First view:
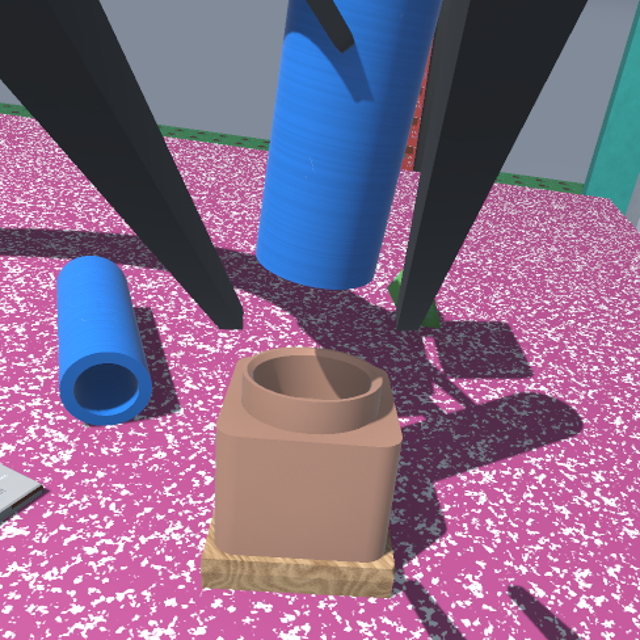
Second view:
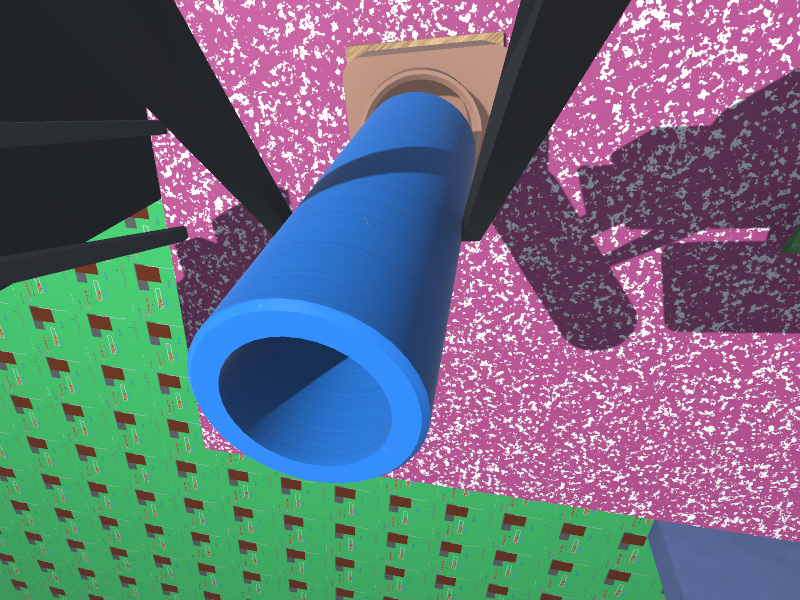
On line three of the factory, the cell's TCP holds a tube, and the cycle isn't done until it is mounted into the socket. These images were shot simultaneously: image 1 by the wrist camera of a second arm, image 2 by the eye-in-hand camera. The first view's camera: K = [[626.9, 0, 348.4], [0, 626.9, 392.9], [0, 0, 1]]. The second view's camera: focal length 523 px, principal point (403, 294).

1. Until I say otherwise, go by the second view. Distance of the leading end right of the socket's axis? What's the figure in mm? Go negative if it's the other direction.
-2
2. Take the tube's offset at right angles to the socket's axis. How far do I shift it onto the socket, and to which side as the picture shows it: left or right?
2 mm to the right
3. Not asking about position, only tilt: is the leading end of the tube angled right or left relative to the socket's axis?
right
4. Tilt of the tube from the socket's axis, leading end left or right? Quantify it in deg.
9° right
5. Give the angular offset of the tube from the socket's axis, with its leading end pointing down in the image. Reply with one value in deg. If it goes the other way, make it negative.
-6
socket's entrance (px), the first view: (313, 371)
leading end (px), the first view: (315, 261)
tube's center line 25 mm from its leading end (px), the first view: (330, 182)
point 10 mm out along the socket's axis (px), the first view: (315, 344)
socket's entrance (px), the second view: (420, 135)
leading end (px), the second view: (417, 152)
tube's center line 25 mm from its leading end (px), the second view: (404, 181)
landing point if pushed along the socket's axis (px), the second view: (416, 130)
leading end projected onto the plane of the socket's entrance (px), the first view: (306, 373)
